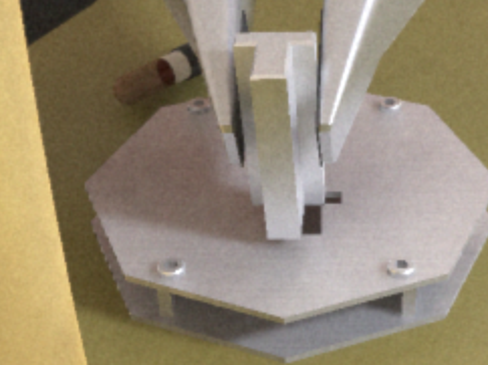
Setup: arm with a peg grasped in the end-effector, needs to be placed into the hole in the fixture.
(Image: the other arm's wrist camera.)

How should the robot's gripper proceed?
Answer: Tilt the peg's top 3° to the right and 4° further from the camera, pivoting on its lower end. Twist it 3° anticlockwise, as seen from its top. Shift the peg 4.4 mm to the right and 5.6 mm further from the camera. Then guide it straight in.
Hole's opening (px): [305, 212]
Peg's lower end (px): [287, 216]
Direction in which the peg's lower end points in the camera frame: [0.06, 0.71, 0.70]
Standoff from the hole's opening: 3.0 mm
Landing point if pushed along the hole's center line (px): [287, 227]
